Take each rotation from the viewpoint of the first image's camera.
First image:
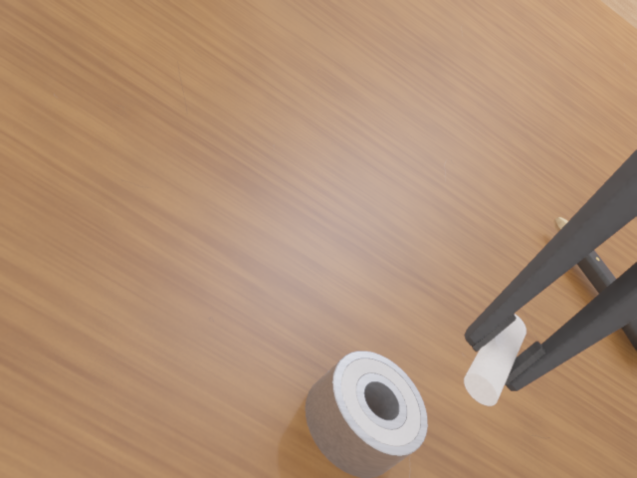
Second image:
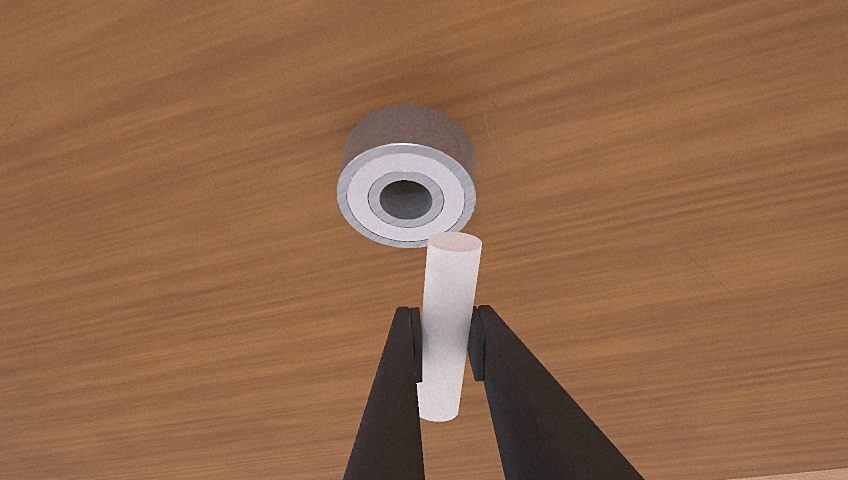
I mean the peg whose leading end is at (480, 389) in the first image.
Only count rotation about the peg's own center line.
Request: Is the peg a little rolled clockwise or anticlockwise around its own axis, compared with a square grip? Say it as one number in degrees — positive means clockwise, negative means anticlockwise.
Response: -4
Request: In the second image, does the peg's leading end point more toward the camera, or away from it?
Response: Away
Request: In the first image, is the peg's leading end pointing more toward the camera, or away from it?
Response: Toward
